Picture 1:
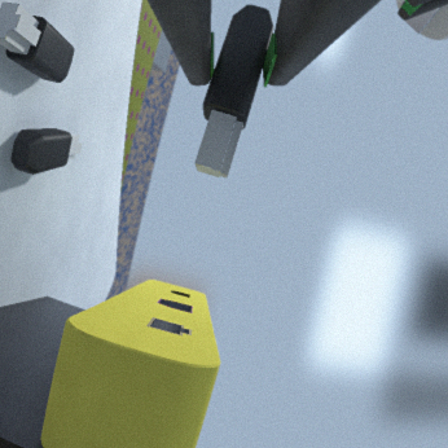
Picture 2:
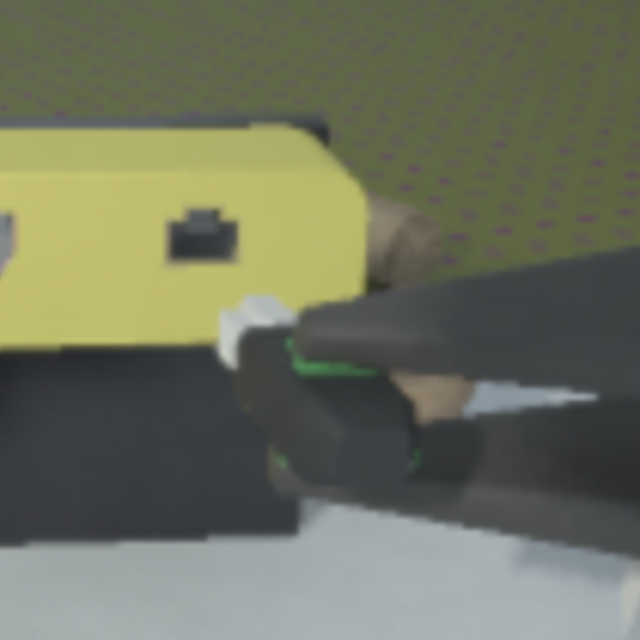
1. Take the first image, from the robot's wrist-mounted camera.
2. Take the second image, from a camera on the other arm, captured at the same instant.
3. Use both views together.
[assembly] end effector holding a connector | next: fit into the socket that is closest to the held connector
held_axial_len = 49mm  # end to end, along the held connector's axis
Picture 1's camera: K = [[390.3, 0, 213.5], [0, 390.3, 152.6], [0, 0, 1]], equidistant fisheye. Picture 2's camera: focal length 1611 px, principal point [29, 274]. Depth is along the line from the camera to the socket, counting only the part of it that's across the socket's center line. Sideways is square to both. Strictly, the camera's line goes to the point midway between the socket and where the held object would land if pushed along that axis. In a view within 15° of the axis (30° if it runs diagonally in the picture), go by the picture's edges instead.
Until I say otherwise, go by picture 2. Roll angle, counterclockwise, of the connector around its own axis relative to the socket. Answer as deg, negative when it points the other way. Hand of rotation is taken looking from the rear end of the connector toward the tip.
-2
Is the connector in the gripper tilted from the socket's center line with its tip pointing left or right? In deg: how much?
5 degrees left
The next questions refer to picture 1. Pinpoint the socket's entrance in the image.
[166, 326]
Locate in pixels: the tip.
[207, 171]
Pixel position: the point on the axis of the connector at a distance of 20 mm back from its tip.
[229, 102]
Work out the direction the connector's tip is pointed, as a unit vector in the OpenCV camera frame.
[-0.29, 0.94, -0.19]
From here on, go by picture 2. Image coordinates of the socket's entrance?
[202, 242]
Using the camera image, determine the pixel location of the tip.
[255, 329]
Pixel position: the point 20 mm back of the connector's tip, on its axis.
[297, 375]
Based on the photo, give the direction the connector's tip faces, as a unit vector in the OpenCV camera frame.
[-0.17, -0.29, 0.94]
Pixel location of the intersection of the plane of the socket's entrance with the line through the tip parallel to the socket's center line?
[202, 242]
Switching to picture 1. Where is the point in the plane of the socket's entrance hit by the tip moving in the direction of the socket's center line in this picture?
[166, 326]
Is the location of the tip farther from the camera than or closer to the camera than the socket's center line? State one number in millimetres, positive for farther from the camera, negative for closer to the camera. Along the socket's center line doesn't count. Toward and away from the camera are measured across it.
0
